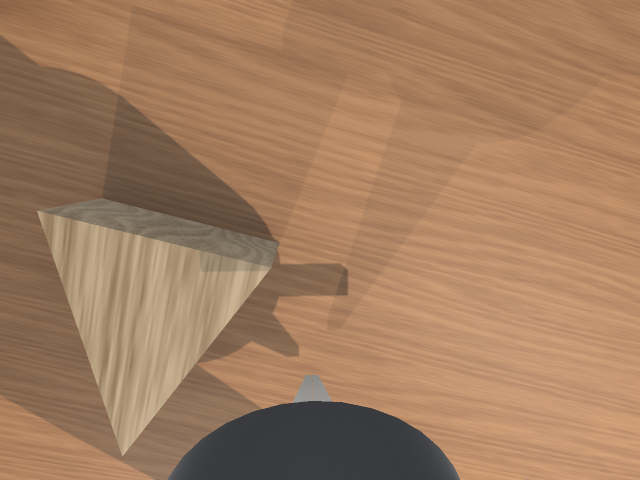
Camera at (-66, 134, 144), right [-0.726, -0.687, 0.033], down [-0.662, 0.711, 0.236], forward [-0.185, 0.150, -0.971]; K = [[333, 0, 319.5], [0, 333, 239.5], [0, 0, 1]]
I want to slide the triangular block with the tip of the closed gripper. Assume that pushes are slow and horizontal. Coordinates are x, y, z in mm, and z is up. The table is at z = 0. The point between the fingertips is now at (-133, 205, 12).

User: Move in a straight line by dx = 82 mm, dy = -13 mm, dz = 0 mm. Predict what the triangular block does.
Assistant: It slides, and turns counterclockwise by about 45° (seen from above).
